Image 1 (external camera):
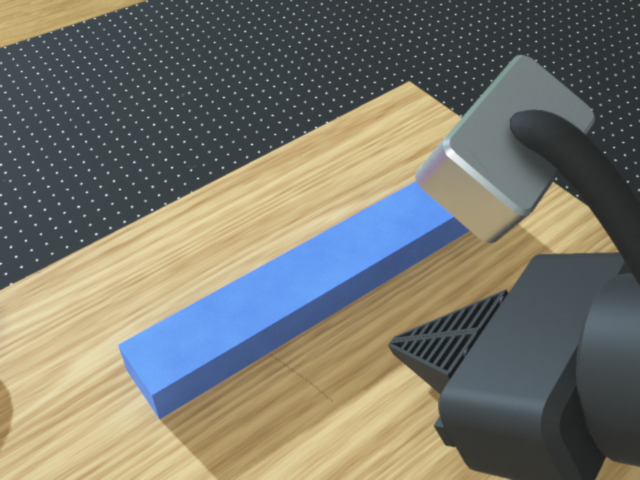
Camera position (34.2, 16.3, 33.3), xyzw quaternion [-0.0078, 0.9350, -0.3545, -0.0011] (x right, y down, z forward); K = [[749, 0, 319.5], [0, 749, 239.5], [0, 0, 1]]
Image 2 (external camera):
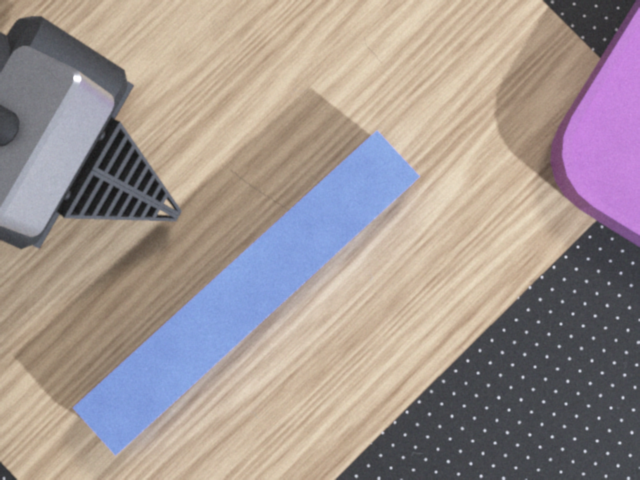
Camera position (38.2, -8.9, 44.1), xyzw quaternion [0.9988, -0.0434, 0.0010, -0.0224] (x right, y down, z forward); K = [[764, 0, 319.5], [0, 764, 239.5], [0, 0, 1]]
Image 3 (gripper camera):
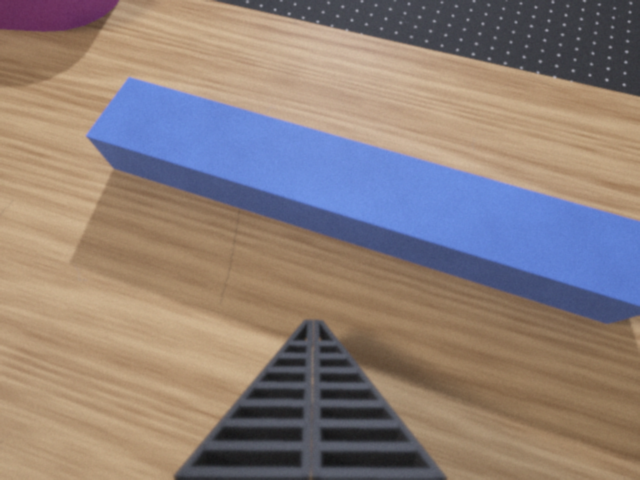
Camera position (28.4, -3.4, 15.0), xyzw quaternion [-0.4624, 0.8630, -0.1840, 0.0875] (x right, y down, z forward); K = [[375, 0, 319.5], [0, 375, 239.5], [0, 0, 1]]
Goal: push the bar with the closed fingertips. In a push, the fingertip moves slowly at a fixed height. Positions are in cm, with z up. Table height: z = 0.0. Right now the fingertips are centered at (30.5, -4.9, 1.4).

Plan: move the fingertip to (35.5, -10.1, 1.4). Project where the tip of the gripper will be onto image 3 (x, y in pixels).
(350, 163)

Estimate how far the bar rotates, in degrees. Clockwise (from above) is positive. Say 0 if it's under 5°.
14

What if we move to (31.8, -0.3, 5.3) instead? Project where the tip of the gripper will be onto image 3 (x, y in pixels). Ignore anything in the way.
(129, 356)

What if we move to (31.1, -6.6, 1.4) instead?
(342, 287)
